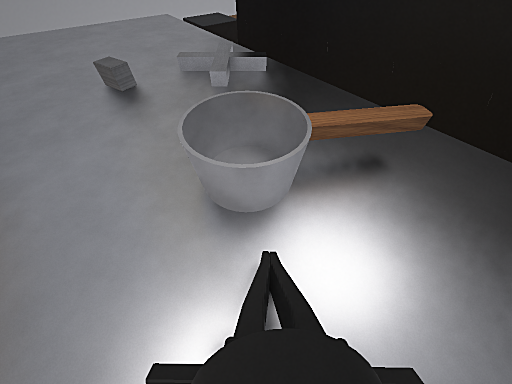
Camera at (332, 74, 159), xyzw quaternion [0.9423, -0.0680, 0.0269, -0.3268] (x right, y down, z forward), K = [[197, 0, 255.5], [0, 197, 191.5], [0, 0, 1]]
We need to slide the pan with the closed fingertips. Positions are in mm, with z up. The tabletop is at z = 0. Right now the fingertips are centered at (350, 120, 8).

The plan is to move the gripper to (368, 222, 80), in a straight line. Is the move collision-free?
No

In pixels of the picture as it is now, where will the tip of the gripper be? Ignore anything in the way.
(273, 102)

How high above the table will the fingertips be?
80 mm

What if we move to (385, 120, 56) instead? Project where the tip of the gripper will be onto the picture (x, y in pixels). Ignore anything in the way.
(332, 229)

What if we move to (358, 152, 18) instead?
(272, 221)

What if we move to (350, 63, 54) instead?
(302, 372)

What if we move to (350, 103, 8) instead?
(273, 290)
